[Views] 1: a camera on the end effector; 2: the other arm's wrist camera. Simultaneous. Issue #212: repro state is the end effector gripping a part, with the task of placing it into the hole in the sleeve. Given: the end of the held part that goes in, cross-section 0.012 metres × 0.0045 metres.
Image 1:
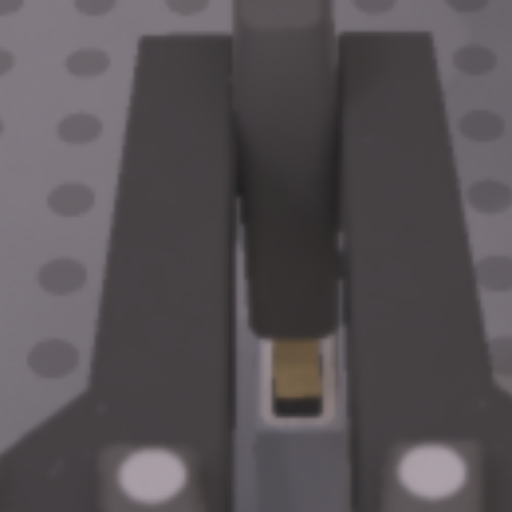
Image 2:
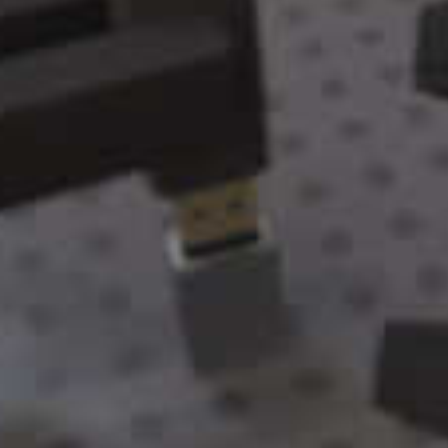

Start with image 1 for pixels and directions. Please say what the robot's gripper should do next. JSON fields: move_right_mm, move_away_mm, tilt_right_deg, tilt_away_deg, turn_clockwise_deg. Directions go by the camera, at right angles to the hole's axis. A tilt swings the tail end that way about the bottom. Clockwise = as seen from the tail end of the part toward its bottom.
{"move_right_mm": 0.0, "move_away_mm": 0.2, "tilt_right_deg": 1, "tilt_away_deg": 1, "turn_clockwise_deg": 0}
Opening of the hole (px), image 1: (297, 370)
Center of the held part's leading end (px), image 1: (297, 352)
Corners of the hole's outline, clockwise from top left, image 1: (272, 324), (320, 324), (323, 416), (272, 417)
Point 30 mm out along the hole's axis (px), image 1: (294, 164)
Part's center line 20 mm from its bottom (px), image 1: (291, 221)
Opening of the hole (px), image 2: (219, 239)
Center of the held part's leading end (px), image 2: (217, 226)
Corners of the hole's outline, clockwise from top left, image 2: (175, 238), (255, 217), (264, 241), (183, 262)
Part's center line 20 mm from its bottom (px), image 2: (201, 125)
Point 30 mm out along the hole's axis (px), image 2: (202, 86)
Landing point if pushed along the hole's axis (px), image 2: (218, 240)
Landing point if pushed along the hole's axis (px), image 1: (297, 371)
